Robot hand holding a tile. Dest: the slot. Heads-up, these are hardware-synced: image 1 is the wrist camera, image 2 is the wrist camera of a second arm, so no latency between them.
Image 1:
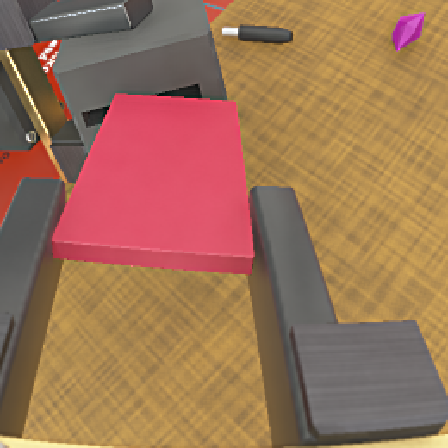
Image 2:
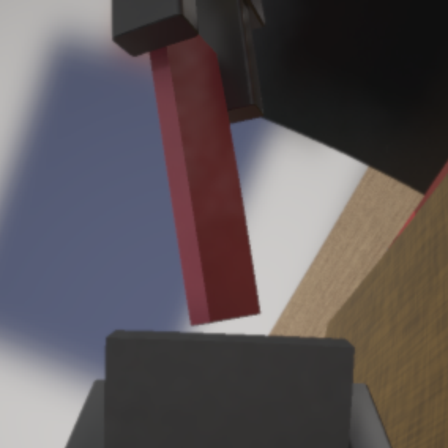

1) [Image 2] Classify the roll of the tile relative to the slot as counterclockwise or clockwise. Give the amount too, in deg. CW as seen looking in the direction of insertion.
17° clockwise
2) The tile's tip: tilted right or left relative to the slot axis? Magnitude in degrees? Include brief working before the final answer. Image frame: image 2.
Tip at (230, 319)
50 mm back along its center line: (198, 116)
If it were straight, that would be at (237, 117)
The difference has a component of 38.7 px left
At about 4.16 px/mm, that's 38.7 / 4.16 = 9.3 mm
Its rear end leans asin(9.3 / 50) = 11° that way, so its tip points right
=> 11° right
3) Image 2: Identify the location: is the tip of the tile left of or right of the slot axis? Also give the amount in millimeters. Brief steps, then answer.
Tip at (230, 319), slot at (227, 333)
Gap along the axis ≈ 3.4 mm
Pushed straight in, it lands at (230, 334)
Its miss has a component of 3.0 px right
Scale that way ≈ 4.57 px/mm
Offset = 3.0 / 4.57 = 0.7 mm
=> 0.7 mm right
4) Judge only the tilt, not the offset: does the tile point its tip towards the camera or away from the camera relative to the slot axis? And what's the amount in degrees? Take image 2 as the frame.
3° away
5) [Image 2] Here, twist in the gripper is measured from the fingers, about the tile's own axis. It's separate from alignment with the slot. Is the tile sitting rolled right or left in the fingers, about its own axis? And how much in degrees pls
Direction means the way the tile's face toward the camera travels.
0°
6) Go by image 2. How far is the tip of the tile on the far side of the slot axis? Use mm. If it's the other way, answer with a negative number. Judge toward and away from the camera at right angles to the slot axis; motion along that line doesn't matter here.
+10.7
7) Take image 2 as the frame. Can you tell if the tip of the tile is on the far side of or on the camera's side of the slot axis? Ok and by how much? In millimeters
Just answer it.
10.7 mm to the far side
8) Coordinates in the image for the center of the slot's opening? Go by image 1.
(141, 105)
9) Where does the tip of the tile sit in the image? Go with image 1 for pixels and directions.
(175, 103)
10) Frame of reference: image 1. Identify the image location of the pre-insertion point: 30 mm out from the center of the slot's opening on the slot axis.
(140, 163)
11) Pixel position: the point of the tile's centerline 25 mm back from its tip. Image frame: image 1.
(170, 137)
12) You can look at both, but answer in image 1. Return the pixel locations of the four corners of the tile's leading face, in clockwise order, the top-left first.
(115, 93), (235, 101), (234, 114), (115, 106)
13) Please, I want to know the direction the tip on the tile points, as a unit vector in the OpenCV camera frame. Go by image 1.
[0.12, -0.47, 0.87]
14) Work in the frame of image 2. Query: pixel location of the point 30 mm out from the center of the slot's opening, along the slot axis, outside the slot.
(232, 194)
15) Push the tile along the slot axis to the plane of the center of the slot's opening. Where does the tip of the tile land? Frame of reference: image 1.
(174, 97)
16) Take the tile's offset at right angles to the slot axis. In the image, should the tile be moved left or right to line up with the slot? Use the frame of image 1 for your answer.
Left
